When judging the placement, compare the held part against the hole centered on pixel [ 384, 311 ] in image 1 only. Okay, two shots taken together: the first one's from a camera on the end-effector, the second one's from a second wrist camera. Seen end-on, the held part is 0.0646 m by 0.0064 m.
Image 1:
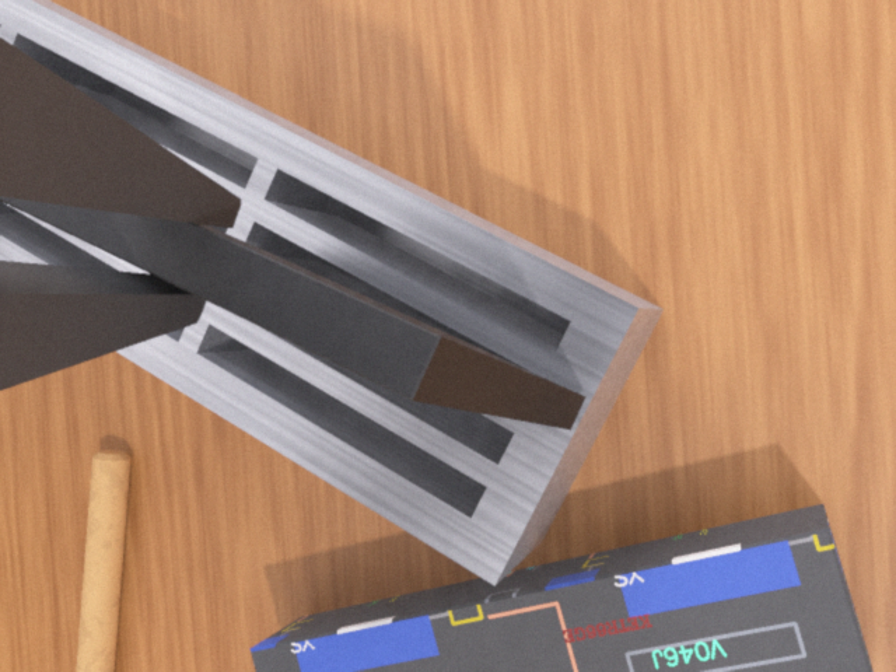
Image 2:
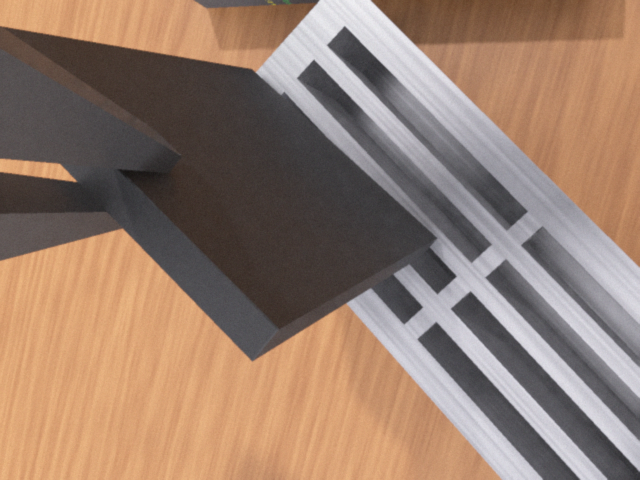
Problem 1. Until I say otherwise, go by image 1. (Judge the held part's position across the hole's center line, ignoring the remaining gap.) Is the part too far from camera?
No
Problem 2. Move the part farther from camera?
Yes
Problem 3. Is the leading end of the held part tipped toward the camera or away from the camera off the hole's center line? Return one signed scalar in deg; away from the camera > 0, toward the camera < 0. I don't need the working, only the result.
2.2
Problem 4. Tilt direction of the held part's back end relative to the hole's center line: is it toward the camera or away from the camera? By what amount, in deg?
2.2 degrees toward
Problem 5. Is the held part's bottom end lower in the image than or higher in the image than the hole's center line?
lower
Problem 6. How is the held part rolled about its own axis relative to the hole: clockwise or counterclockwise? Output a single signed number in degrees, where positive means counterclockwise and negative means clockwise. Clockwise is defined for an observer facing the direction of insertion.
4.1
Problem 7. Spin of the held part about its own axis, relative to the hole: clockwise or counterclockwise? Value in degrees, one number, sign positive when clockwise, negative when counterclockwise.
-4.1
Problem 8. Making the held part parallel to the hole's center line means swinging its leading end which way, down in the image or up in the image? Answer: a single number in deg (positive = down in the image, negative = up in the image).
-8.0
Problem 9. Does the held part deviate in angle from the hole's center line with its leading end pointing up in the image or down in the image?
down
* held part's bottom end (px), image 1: (418, 339)
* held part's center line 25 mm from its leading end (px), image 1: (368, 320)
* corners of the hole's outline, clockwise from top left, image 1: (254, 221), (542, 377), (526, 410), (240, 251)
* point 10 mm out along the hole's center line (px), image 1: (362, 311)
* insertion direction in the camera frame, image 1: [0.32, -0.02, 0.95]
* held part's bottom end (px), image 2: (334, 160)
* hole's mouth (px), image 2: (358, 189)
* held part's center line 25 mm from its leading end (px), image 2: (291, 164)
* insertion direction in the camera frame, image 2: [0.31, -0.03, 0.95]
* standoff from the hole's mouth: 2.3 mm
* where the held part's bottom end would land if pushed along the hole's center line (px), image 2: (337, 161)
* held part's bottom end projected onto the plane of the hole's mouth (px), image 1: (423, 339)
